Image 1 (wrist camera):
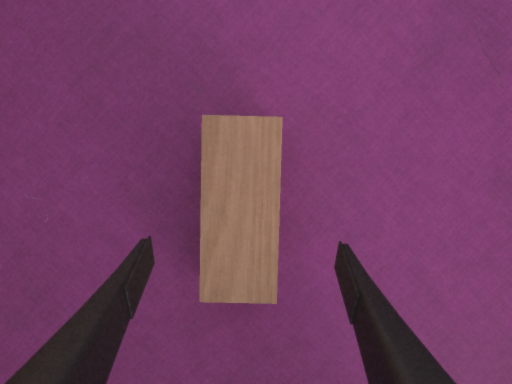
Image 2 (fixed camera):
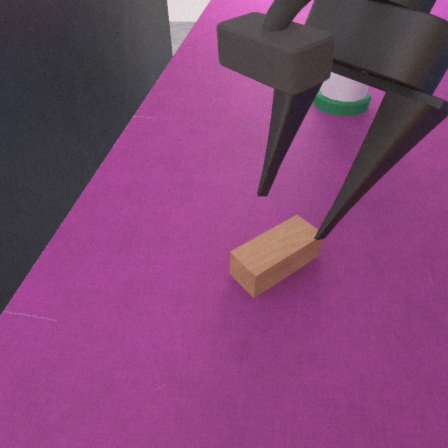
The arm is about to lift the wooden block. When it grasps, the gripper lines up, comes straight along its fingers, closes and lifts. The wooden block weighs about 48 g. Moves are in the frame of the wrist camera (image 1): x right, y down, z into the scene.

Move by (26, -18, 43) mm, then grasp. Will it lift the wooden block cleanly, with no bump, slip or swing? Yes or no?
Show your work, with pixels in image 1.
Open fingertips: (233, 199) and (369, 202)
Their height above the table: 8 mm
Way in: a finger hits the wooden block at (229, 240).
Answer: No
